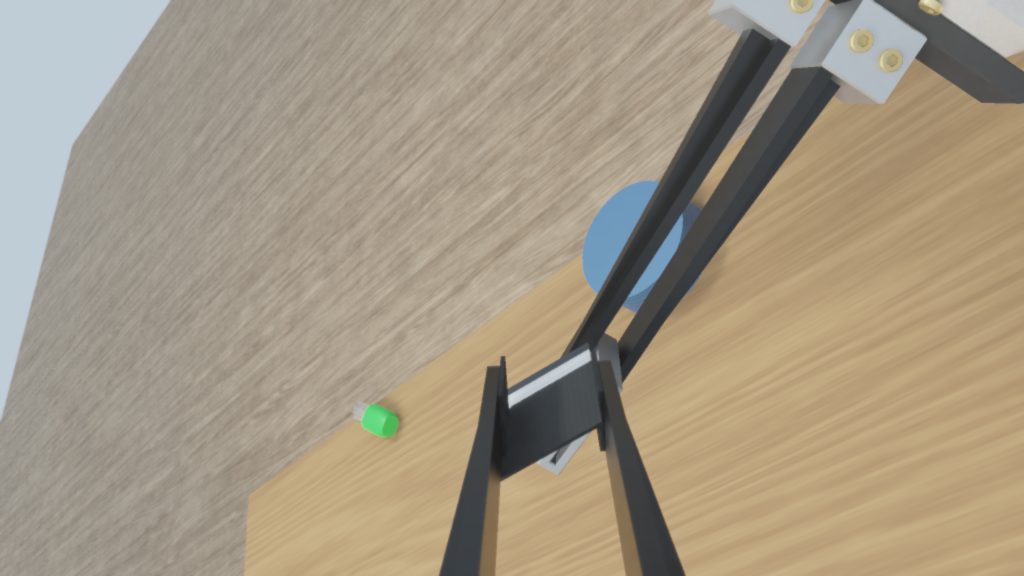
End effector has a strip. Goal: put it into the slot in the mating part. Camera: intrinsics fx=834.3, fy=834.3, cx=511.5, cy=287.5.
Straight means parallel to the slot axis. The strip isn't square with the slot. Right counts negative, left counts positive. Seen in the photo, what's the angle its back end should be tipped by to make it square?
3°

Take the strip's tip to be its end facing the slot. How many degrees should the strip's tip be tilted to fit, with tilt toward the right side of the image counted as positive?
3°

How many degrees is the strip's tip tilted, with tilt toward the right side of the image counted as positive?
-3°

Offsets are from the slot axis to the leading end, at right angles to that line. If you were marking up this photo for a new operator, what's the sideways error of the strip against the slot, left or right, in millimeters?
Left, 8 mm

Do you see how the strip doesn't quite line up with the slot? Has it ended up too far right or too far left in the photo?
It's ended up too far left.

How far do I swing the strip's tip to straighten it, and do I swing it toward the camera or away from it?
4°, toward the camera

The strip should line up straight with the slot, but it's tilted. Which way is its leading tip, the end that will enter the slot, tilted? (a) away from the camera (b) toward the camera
a

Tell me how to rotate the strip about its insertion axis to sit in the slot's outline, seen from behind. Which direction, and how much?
Counterclockwise, 26 degrees

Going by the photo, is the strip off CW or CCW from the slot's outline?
It's off 26° CW.

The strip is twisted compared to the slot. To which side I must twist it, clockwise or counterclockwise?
Counterclockwise

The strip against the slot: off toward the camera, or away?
toward the camera

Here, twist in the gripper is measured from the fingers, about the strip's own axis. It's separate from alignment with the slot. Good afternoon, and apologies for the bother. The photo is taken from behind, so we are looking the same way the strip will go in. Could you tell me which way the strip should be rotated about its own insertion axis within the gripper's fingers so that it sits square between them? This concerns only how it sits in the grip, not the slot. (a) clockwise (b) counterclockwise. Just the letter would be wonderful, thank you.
a
